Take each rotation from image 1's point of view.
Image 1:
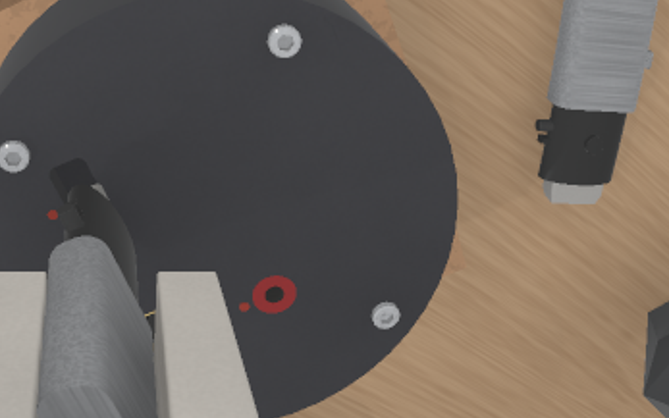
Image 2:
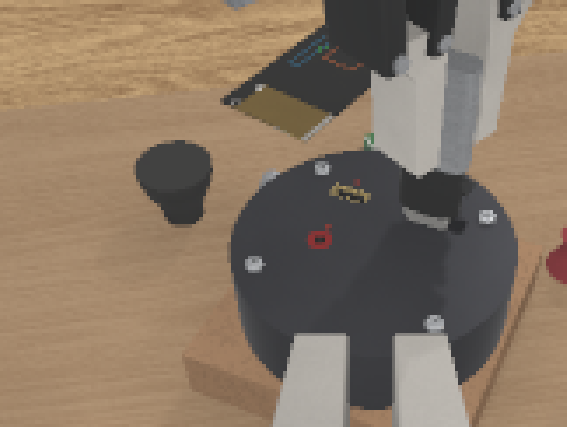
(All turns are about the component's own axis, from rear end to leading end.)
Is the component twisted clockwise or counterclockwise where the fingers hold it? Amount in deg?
24° counterclockwise
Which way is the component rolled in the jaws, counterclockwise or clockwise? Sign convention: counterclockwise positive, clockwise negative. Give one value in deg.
24
